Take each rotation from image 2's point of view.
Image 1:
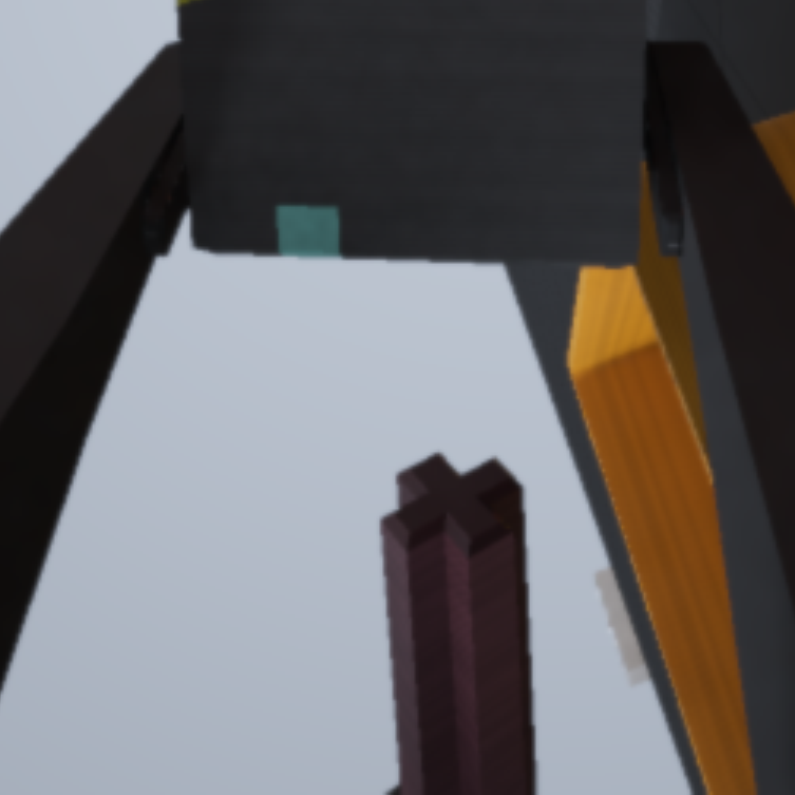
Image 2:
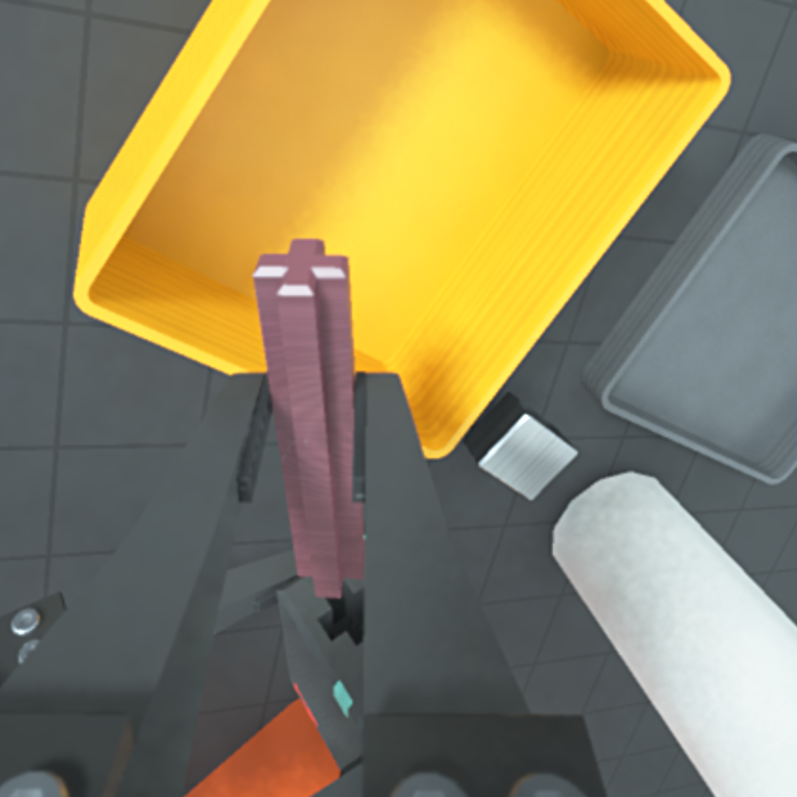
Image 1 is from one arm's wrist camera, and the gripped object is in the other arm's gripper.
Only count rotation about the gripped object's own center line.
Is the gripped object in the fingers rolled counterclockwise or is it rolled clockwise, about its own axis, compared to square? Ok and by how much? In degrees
4° clockwise
